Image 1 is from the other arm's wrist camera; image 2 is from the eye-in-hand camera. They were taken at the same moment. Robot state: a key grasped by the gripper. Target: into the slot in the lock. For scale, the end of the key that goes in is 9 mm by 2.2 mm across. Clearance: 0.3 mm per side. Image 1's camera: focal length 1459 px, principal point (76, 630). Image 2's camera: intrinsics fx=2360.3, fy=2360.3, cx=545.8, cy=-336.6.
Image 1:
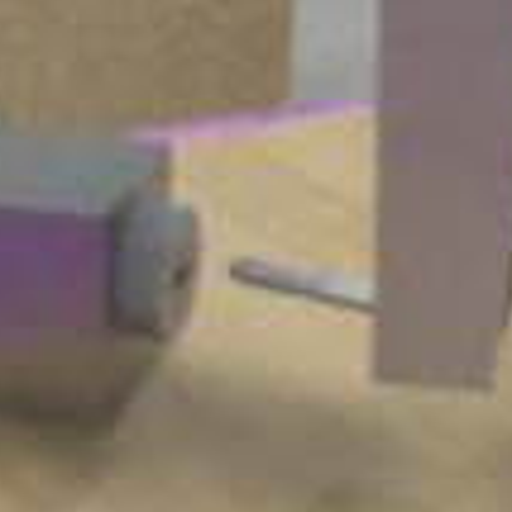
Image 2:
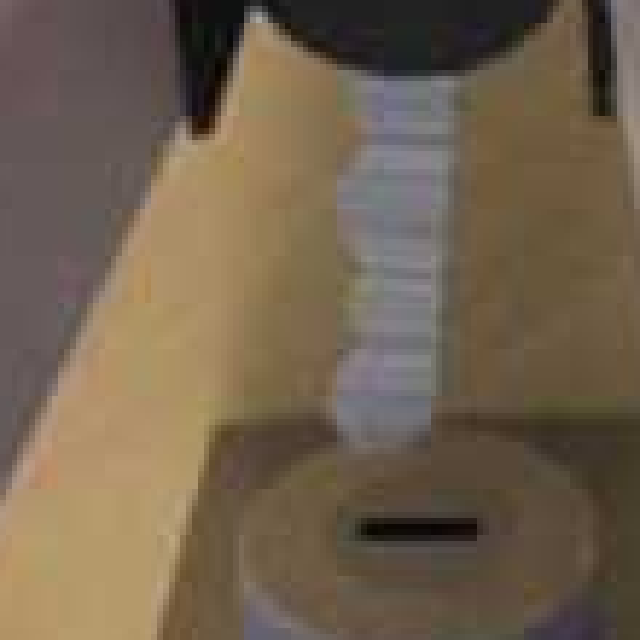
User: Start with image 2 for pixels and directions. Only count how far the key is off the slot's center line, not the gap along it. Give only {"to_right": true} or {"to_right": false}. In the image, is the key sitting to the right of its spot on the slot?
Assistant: {"to_right": false}
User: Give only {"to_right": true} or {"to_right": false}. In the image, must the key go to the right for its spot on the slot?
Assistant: {"to_right": true}
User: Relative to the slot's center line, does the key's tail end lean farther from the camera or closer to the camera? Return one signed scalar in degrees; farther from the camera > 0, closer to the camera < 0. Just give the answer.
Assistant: 3
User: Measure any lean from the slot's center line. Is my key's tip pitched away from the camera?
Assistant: No.
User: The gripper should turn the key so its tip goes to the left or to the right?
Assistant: So the tip goes to the right.
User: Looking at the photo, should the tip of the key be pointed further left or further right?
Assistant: It should be pointed further right.
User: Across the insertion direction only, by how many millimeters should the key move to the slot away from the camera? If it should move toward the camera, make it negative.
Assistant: +1.5 mm
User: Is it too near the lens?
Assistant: Yes
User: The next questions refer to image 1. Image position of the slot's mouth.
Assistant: (182, 273)
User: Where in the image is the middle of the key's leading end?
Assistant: (229, 265)
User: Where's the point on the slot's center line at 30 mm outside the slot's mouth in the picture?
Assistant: (325, 292)
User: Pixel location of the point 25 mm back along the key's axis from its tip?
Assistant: (346, 292)
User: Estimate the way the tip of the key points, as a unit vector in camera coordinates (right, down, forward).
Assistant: [-0.90, -0.30, 0.32]
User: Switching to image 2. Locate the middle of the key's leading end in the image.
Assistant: (374, 444)
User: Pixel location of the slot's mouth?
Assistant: (418, 529)
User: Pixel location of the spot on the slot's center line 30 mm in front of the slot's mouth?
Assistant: (404, 190)
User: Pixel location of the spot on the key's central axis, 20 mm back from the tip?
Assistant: (388, 205)
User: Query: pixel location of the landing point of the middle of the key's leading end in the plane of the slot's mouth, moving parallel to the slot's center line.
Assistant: (378, 544)
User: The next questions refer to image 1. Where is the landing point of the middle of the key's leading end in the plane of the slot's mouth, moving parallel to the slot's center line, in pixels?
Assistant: (186, 259)
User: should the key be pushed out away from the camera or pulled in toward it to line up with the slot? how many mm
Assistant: pulled in toward the camera, 1.9 mm
